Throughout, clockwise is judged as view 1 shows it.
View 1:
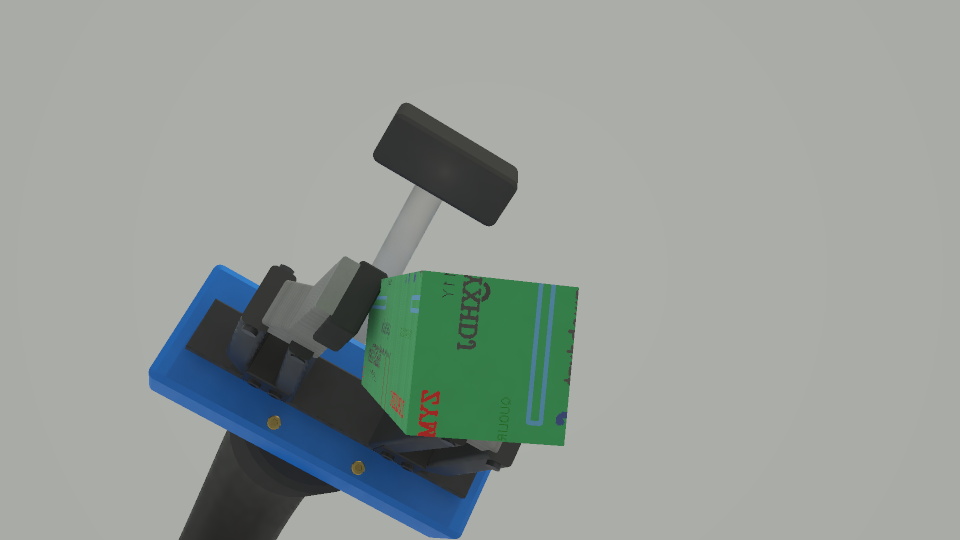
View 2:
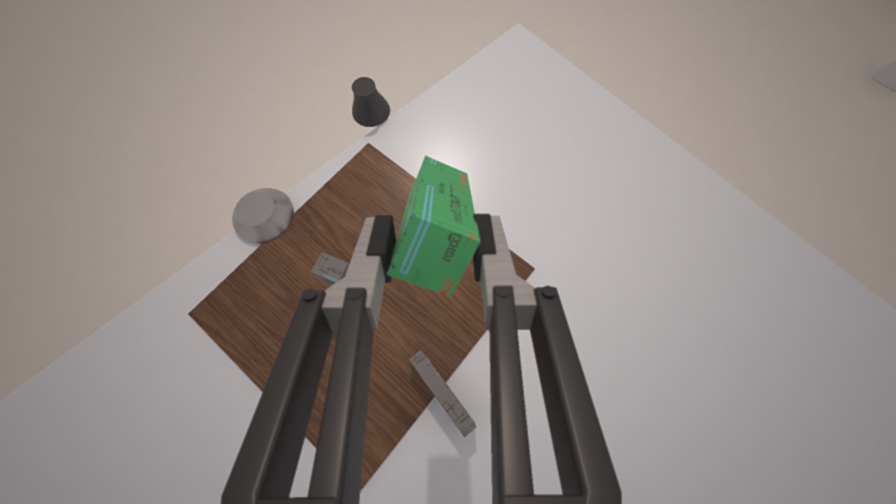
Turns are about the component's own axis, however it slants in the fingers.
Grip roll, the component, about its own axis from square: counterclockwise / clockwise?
counterclockwise
